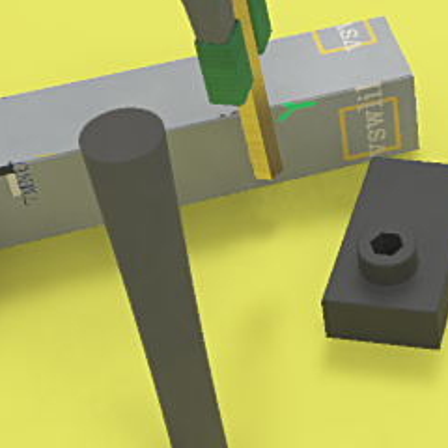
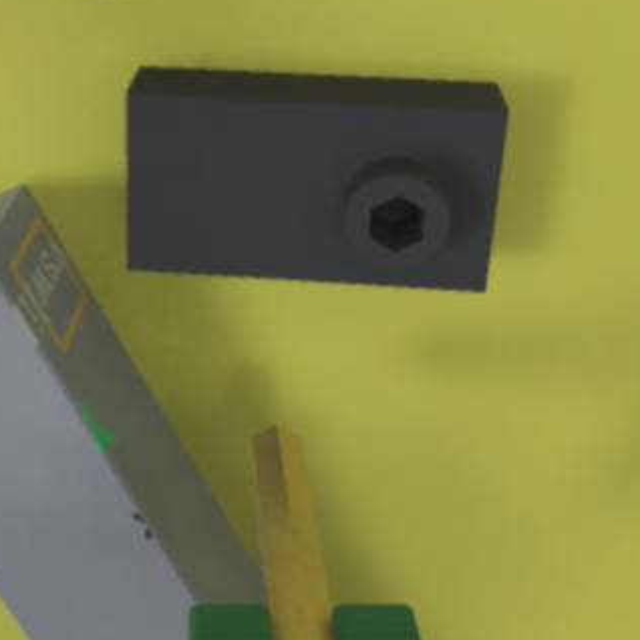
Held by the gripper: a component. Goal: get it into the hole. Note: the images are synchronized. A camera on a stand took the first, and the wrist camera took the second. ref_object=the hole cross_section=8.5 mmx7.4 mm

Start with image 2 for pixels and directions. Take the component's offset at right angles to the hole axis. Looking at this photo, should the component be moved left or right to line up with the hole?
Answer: It should be moved right.
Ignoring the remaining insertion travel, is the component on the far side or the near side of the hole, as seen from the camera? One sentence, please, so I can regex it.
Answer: It is on the far side.
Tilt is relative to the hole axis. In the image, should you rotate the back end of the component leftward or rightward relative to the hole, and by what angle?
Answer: Leftward, 6.8°
